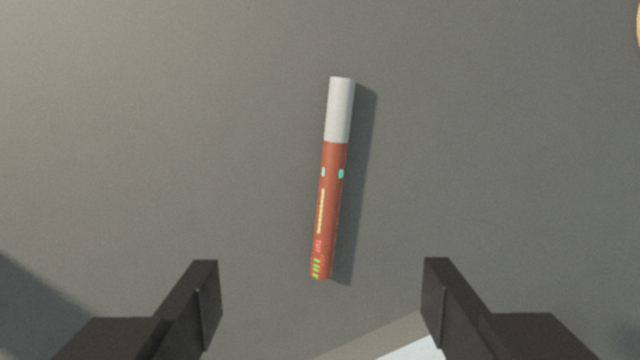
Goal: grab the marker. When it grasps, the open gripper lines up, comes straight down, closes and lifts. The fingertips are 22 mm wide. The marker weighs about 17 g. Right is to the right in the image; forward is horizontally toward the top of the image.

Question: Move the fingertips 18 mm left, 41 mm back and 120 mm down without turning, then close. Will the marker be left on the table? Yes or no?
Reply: No

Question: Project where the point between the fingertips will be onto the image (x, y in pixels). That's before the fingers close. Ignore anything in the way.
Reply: (295, 243)

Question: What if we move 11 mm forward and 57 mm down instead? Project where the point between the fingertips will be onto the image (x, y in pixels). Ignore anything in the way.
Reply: (320, 205)

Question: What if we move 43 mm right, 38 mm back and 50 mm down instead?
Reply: (400, 296)
